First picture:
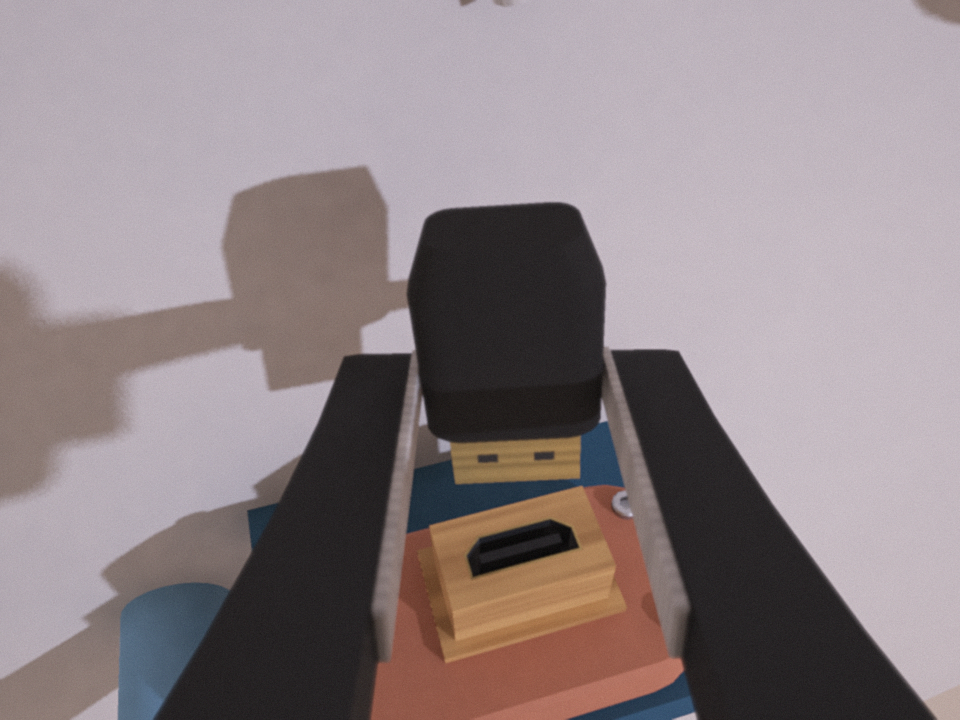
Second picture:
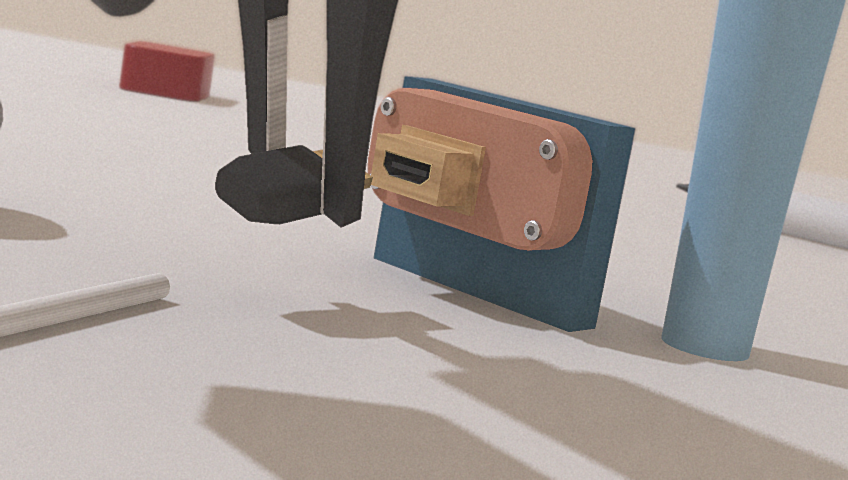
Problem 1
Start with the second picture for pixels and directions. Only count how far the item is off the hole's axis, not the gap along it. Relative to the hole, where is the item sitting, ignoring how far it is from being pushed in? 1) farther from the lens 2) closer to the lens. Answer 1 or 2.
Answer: 2

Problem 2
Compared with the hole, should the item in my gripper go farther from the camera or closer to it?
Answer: It should go farther from the camera.

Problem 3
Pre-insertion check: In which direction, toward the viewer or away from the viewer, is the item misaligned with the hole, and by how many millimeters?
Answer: Toward the viewer, 0.7 mm

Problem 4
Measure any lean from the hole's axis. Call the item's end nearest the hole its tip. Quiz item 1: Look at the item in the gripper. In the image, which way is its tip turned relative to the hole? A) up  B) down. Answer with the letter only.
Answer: A

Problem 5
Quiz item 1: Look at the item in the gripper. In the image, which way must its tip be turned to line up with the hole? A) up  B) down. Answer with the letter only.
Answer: B

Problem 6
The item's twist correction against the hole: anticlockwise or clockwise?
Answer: The twist correction is anticlockwise.
